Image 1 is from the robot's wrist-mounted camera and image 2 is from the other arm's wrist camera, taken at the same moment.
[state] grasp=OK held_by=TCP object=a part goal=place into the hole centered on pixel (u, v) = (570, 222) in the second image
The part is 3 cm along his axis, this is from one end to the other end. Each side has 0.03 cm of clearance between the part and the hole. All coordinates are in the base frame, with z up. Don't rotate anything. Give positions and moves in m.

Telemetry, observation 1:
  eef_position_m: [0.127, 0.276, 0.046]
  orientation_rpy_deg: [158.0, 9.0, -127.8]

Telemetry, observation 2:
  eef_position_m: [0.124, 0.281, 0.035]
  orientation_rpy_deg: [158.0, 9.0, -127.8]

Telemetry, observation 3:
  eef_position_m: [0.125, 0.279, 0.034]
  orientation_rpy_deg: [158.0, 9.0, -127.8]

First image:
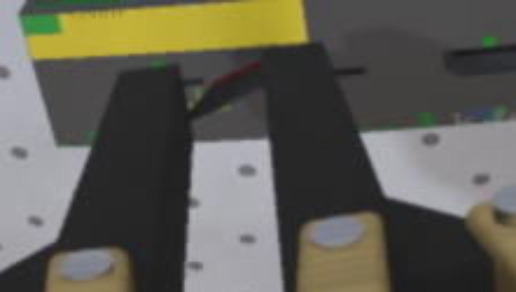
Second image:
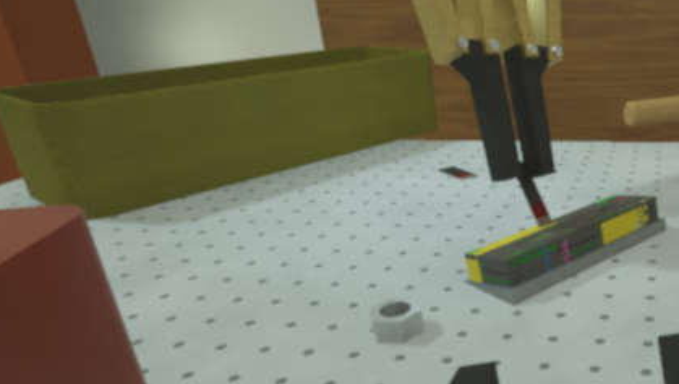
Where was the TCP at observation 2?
[0.124, 0.281, 0.035]
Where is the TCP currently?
[0.125, 0.279, 0.034]
